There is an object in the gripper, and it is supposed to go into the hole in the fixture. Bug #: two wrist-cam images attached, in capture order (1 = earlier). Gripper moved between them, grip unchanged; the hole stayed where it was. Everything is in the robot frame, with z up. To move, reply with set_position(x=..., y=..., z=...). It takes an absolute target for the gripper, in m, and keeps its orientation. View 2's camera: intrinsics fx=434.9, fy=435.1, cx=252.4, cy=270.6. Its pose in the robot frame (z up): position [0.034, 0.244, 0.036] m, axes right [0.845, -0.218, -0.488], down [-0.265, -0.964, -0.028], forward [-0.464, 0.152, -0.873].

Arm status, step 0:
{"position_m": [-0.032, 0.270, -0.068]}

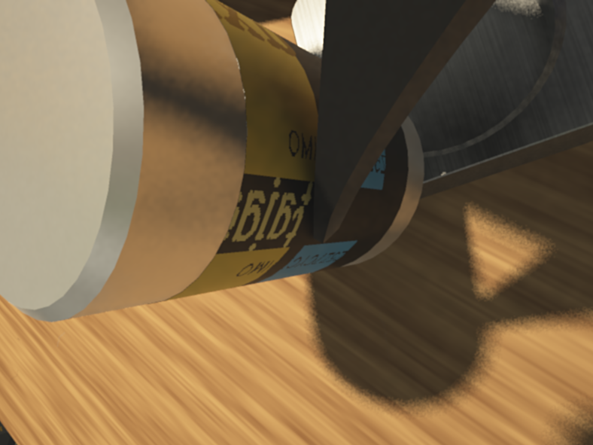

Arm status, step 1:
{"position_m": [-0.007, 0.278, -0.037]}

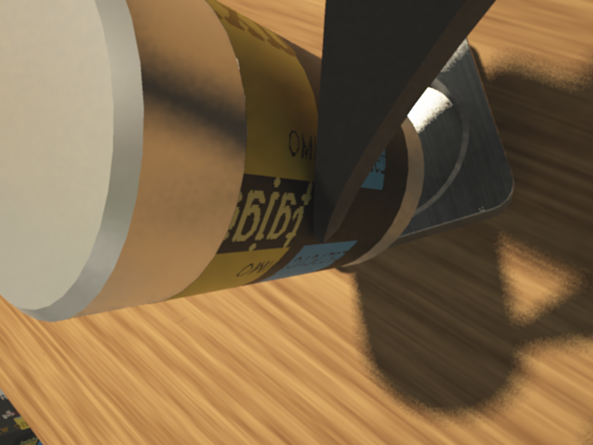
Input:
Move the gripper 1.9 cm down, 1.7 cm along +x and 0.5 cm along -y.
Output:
set_position(x=0.010, y=0.273, z=-0.056)
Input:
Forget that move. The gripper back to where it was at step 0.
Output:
set_position(x=-0.032, y=0.270, z=-0.068)
